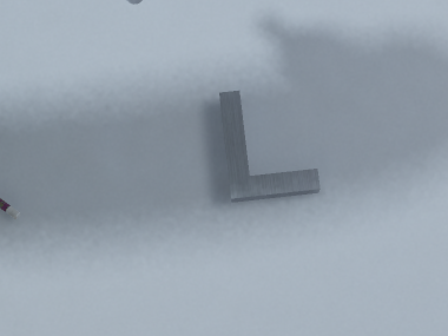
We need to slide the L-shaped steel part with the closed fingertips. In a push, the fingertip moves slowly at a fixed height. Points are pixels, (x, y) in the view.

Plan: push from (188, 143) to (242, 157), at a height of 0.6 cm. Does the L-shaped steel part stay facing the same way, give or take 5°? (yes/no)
yes

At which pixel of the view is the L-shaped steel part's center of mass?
(254, 160)

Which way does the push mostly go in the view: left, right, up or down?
right
